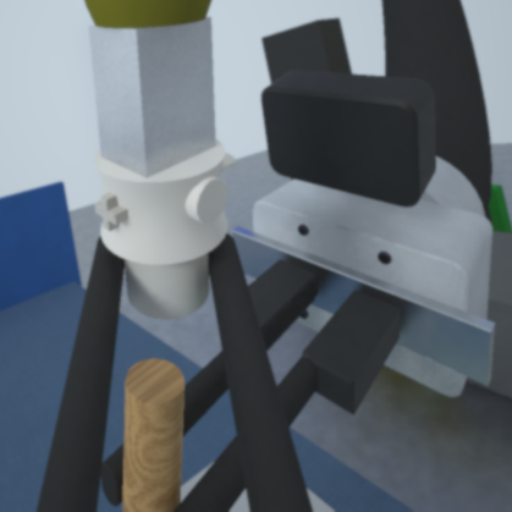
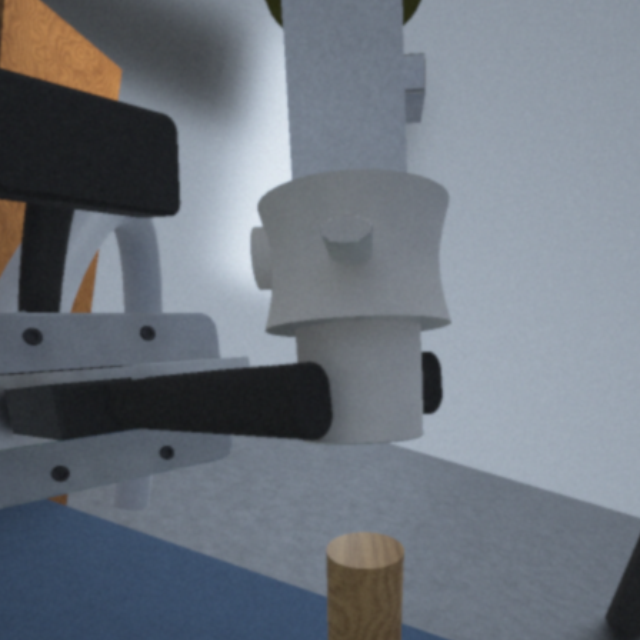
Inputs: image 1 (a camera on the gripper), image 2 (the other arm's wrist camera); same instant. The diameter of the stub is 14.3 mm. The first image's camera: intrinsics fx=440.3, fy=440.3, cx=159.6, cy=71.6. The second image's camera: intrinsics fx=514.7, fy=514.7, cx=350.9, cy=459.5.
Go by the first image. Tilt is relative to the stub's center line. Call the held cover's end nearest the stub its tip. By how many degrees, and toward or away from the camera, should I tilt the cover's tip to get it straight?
9 degrees, toward the camera.
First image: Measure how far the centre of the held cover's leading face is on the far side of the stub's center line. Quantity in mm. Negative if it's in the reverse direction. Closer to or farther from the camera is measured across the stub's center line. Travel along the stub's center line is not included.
1.7
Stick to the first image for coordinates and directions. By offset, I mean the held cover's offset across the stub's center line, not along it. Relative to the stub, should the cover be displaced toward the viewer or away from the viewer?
Toward the viewer
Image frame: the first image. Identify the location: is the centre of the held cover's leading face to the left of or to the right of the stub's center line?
right
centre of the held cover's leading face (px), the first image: (168, 289)
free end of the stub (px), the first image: (154, 379)
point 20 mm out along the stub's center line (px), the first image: (157, 300)
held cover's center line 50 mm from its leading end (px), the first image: (155, 90)
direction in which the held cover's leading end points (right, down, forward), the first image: [0.06, 0.97, 0.22]
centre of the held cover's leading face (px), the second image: (362, 437)
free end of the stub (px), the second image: (365, 549)
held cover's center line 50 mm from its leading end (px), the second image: (348, 109)
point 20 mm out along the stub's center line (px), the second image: (366, 444)
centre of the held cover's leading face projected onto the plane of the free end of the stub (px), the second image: (361, 557)
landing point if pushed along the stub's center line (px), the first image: (165, 375)
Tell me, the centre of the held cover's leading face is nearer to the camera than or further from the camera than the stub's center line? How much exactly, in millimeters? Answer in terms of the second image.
nearer, 3.0 mm
